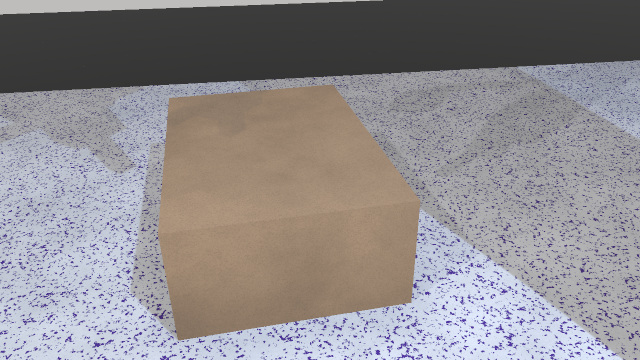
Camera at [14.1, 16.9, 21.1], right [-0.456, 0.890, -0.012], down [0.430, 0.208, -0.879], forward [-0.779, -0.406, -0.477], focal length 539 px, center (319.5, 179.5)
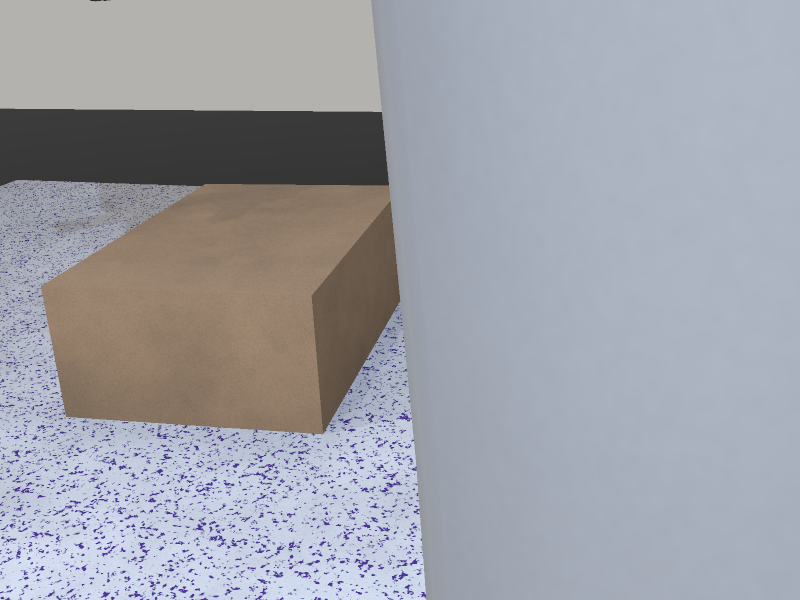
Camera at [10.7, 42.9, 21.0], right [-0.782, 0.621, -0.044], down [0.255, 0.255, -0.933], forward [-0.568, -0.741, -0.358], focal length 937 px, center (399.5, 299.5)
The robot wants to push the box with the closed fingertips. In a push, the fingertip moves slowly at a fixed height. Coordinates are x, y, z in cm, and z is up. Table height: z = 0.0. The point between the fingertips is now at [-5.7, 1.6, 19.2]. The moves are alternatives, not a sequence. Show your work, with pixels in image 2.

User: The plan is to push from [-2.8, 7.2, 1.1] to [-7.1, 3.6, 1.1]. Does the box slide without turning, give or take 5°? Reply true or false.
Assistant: Center of mass: [254, 287]
Path: [155, 435] to [205, 380]
Looking along the push, its line passes 0.2 cm left of the center of mass.
That leaves almost no lever to turn it.
Answer: true

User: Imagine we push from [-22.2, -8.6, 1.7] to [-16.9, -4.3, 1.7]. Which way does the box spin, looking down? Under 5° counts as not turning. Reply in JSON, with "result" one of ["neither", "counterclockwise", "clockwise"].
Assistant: Center of mass: [254, 287]
Path: [320, 247] to [288, 282]
The line of the push goes through the center of mass.
That leaves almost no lever to turn it.
Answer: {"result": "neither"}

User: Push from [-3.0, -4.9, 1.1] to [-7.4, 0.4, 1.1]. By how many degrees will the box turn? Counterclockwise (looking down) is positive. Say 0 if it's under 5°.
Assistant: Center of mass: [254, 287]
Path: [62, 354] to [182, 360]
Looking along the push, its line passes 4.8 cm right of the center of mass.
Pushing on the right turns it counterclockwise.
Answer: 22

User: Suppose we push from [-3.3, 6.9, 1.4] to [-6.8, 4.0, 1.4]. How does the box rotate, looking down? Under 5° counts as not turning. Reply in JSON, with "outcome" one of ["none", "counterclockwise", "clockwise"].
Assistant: Center of mass: [254, 287]
Path: [162, 424] to [202, 380]
Looking along the push, its line passes 0.1 cm left of the center of mass.
That leaves almost no lever to turn it.
Answer: {"outcome": "none"}

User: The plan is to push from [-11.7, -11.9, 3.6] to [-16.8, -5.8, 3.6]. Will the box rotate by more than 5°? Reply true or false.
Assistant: Center of mass: [254, 287]
Path: [152, 246] to [271, 248]
Looking along the push, its line passes 6.4 cm left of the center of mass.
Pushing on the left turns it clockwise.
Answer: true

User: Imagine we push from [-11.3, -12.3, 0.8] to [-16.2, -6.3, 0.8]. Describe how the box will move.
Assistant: Center of mass: [254, 287]
Path: [149, 286] to [263, 290]
Looking along the push, its line passes 6.3 cm left of the center of mass.
Pushing on the left turns it clockwise.
Answer: It slides, and turns clockwise by about 25° (seen from above).
